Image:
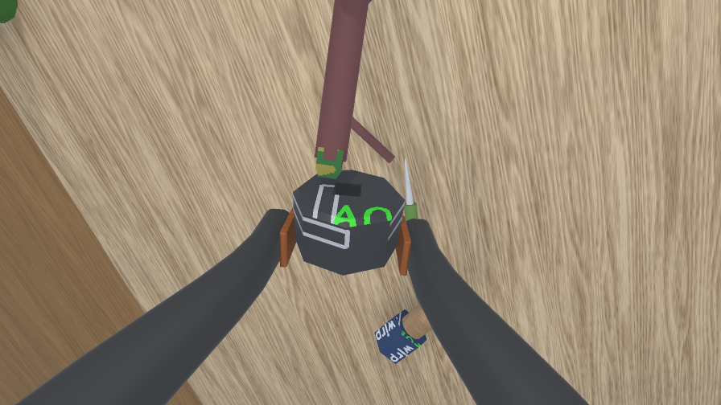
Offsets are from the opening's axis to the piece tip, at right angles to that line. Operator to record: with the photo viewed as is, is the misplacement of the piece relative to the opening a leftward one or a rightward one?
Leftward
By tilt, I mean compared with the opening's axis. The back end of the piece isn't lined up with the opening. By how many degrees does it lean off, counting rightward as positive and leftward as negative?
+6°
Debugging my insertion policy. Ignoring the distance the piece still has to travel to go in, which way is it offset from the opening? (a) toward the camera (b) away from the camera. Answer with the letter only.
b
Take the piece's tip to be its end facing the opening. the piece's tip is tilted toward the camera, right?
yes
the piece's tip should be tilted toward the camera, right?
no
